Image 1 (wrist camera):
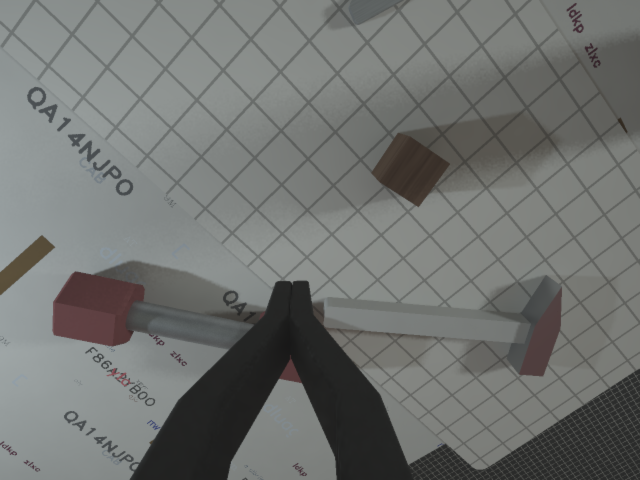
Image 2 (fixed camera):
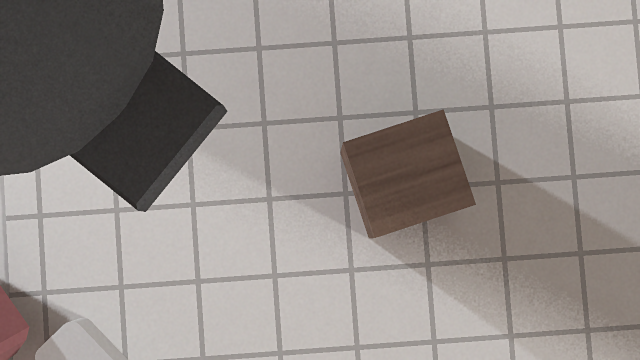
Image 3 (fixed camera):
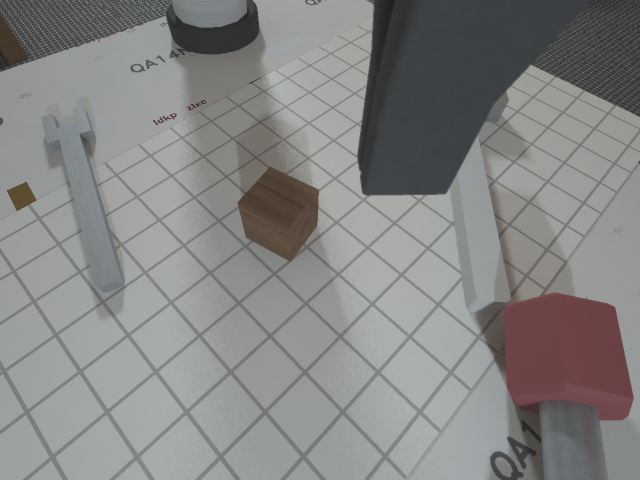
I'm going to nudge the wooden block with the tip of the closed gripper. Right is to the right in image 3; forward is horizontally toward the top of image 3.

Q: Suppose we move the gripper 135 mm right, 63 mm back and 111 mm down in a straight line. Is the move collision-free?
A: Yes
